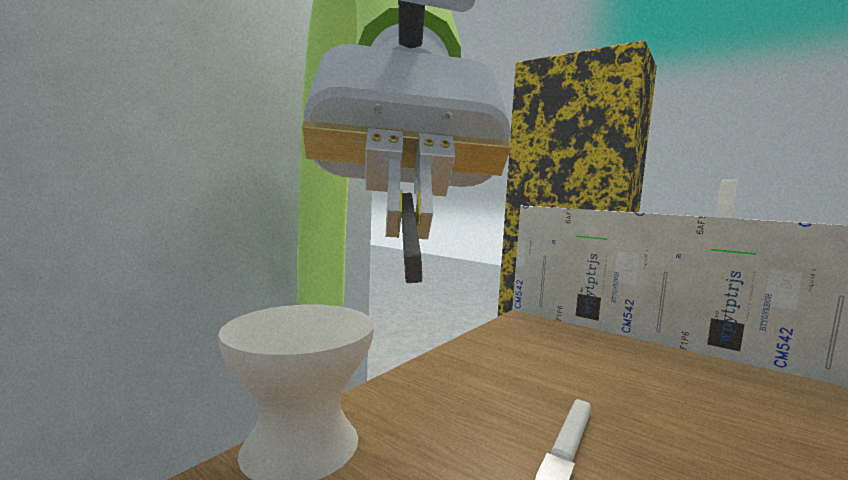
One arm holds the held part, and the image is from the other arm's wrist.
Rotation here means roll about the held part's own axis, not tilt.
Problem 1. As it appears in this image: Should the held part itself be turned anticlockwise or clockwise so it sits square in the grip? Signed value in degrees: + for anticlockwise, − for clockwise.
-8
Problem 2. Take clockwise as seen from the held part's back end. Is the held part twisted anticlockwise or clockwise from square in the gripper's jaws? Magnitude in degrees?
8° clockwise
